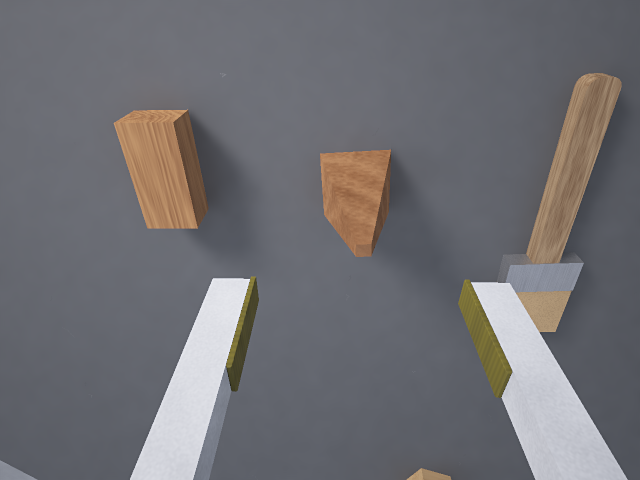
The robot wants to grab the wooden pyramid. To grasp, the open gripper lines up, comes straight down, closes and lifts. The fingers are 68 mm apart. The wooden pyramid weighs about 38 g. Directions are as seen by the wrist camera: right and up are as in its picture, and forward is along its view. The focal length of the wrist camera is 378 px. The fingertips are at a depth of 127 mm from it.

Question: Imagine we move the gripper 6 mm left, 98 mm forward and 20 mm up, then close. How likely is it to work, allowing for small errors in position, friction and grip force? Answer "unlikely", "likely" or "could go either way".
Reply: likely

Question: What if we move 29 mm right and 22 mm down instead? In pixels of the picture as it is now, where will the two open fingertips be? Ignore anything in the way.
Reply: [342, 354] and [547, 358]

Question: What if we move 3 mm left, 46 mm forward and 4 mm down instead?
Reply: [267, 283] and [416, 286]
